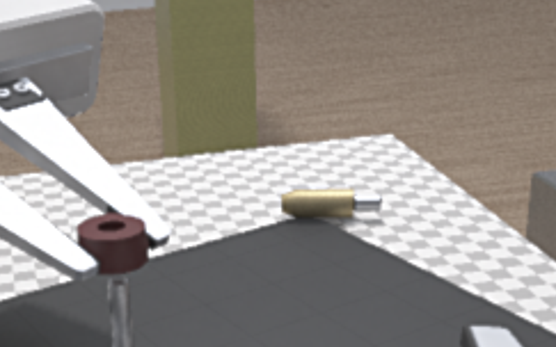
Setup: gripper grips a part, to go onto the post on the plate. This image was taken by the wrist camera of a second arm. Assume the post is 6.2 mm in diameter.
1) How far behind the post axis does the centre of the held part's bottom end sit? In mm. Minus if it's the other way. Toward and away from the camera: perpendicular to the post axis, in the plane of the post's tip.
1
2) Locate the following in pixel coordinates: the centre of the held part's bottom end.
(114, 260)
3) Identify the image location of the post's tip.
(117, 278)
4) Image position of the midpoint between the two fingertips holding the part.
(127, 256)
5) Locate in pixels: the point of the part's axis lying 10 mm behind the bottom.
(111, 229)
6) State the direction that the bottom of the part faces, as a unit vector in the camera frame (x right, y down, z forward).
[0.05, 0.90, 0.43]
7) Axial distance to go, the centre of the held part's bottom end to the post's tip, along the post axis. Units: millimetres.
5 mm
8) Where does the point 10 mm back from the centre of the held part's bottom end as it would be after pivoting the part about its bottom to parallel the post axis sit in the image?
(111, 229)
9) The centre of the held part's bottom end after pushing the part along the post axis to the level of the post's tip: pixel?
(116, 277)
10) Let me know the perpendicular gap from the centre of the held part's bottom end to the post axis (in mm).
1 mm
